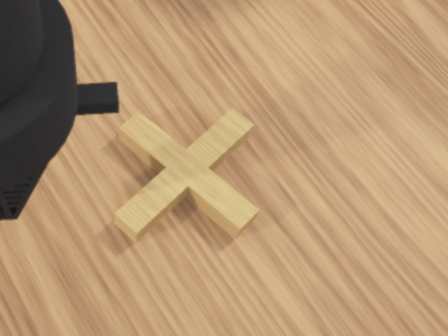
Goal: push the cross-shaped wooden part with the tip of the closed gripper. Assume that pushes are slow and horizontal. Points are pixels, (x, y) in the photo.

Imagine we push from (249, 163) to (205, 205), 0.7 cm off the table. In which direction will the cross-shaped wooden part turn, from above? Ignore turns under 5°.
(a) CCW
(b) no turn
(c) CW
c
